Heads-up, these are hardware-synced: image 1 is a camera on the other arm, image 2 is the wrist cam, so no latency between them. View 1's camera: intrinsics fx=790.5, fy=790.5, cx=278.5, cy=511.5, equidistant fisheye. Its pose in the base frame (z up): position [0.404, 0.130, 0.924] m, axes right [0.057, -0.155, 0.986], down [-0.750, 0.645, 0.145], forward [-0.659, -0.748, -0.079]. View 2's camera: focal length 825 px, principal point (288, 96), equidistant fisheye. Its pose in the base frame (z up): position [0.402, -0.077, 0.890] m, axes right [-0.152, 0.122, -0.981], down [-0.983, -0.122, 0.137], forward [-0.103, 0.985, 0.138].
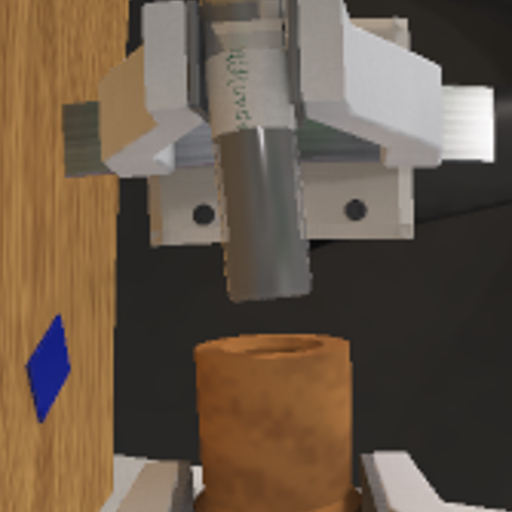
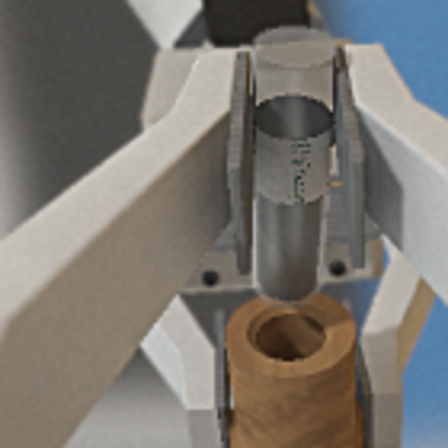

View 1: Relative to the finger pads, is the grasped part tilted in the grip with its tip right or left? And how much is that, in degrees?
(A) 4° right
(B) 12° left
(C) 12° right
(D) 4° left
A
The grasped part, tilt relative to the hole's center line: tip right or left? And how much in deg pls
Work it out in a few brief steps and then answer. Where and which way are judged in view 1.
Tip at (270, 298)
30 mm back along its center line: (247, 69)
If it were straight, that would be at (262, 62)
The difference has a component of 15.6 px left
At about 8.09 px/mm, that's 15.6 / 8.09 = 1.9 mm
Its tail end leans asin(1.9 / 30) = 4° that way, so its tip points right
Final answer: Right, 4°
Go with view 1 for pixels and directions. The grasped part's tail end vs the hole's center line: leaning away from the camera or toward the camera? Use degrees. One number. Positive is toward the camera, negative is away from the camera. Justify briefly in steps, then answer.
Tip at (270, 298)
30 mm back along its center line: (247, 69)
If it were straight, that would be at (262, 62)
The difference has a component of 5.0 px away from the camera
At about 1.51 px/mm, that's 5.0 / 1.51 = 3.3 mm
Its tail end leans asin(3.3 / 30) = 6° that way, so its tip points toward the camera
Final answer: -6
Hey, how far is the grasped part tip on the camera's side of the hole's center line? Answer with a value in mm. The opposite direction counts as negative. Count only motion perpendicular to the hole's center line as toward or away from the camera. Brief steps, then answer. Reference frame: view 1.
View 1: tip at (270, 298), hole at (272, 344)
View 2: tip at (287, 286), hole at (290, 330)
Let g be the gap along the axis, d the offset away from view 1's camera, and s the offset to the right in view 1
s ≈ 0.0 mm
In view 1 it looks 5.9 mm out along the axis: 0.99 g + 0.15 d = 5.9
In view 2 it looks 6.8 mm out along the axis: 0.74 g - 0.67 d - 0.03 s = 6.8
Solving: g = 6.4 mm, d = -3.1 mm
Final answer: +3.1
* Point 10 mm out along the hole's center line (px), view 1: (269, 268)
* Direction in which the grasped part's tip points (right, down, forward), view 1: [0.10, 0.96, 0.25]
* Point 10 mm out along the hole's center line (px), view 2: (287, 281)
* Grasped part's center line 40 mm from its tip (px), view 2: (295, 57)
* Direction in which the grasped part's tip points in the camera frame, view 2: [-0.03, 0.85, 0.53]
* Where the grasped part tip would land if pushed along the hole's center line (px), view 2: (288, 318)
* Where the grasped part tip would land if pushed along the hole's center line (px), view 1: (272, 348)
